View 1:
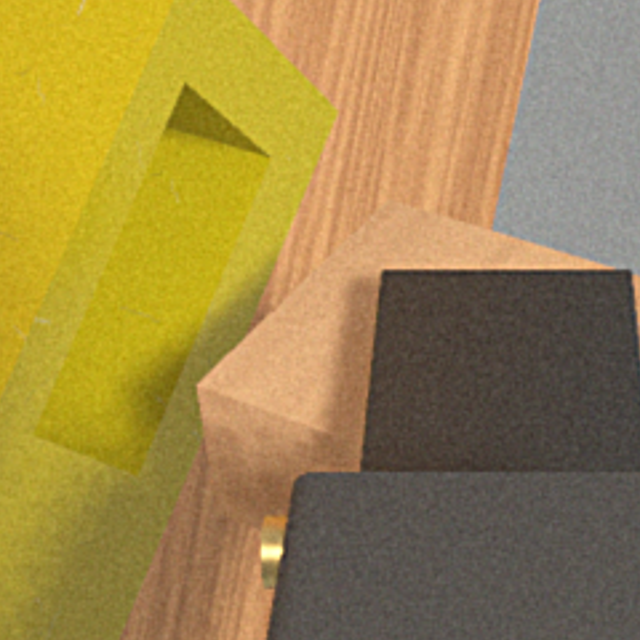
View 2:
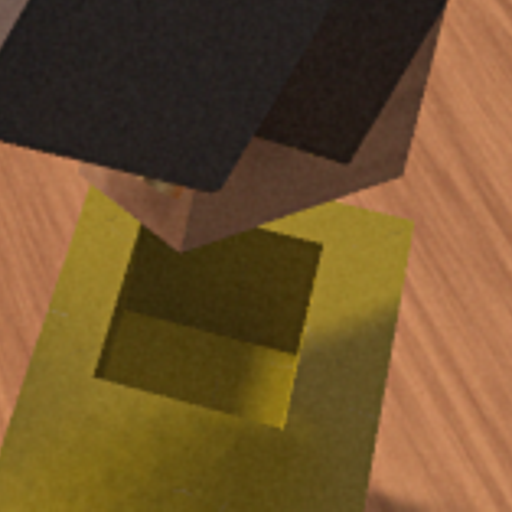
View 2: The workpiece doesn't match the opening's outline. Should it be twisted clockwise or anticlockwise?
anticlockwise
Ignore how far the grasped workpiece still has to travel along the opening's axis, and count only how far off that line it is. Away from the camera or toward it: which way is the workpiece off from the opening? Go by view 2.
toward
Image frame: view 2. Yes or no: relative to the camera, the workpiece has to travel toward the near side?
No
